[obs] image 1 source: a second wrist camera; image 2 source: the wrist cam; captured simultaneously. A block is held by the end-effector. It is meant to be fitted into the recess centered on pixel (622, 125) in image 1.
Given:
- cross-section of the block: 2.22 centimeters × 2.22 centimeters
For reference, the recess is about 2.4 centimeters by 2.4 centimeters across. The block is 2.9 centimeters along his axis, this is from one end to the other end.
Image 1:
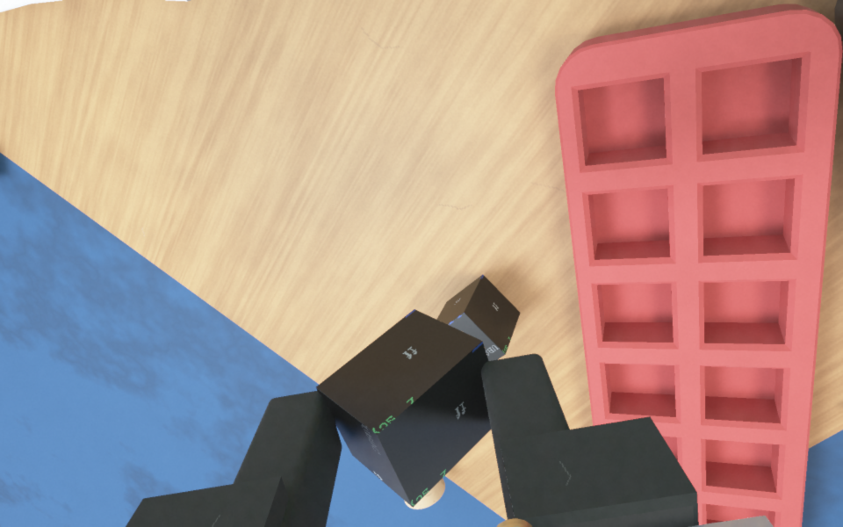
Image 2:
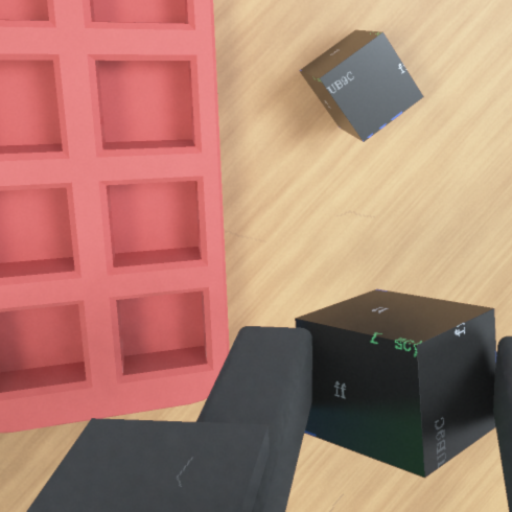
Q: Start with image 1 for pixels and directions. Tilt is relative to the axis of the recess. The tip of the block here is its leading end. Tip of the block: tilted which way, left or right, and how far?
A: 24° to the right
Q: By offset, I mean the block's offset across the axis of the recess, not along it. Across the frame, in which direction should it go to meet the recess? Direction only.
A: right
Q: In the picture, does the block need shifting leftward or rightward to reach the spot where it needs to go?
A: It needs shifting rightward.
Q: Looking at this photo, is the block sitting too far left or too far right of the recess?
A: It's sitting too far left.
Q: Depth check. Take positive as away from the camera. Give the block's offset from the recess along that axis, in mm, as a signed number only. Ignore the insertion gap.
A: +38.6
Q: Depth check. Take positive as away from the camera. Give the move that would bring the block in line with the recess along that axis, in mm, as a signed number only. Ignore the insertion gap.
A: -38.6
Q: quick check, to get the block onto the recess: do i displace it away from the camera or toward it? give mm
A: toward the camera, 38.6 mm
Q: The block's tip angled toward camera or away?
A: toward
